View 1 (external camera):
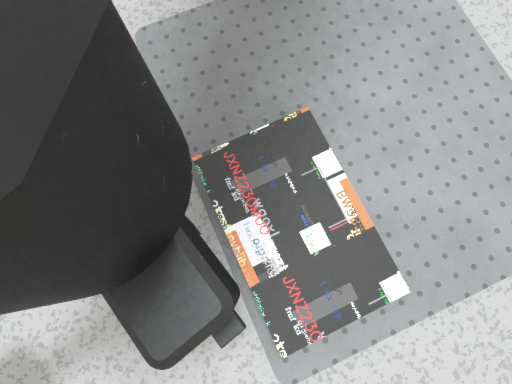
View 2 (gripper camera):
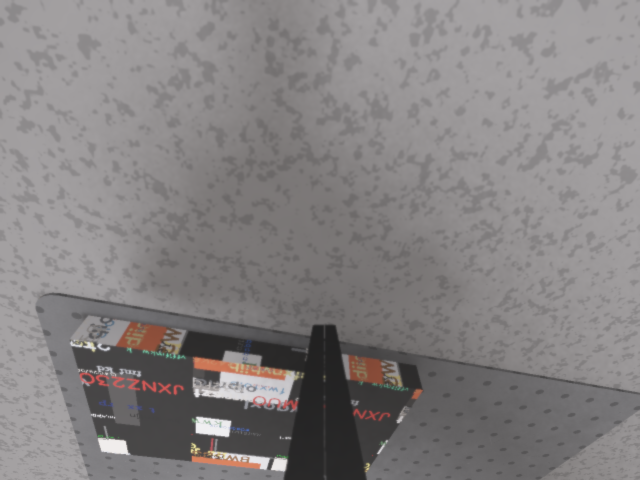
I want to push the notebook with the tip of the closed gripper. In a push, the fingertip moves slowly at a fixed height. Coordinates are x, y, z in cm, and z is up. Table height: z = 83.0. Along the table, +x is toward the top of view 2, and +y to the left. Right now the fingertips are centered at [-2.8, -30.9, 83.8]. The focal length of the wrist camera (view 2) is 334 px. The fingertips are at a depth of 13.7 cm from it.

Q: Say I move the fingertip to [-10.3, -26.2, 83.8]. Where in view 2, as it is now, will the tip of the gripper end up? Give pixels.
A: [236, 426]

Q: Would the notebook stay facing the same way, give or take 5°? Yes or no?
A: Yes
